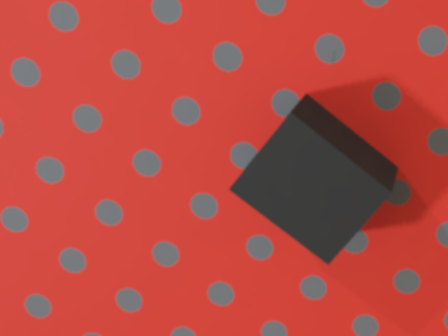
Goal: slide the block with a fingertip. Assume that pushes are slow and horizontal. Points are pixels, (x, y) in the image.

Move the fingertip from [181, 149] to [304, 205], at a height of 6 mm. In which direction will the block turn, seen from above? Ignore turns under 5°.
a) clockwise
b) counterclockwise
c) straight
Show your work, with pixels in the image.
In the image, it goes mostly right.
The center of mass is at [317, 177]. Projected to the push's height, it's at [321, 170].
The push's line passes below the center of mass.
Pushing right, below the center of mass, turns it counterclockwise.
Answer: b
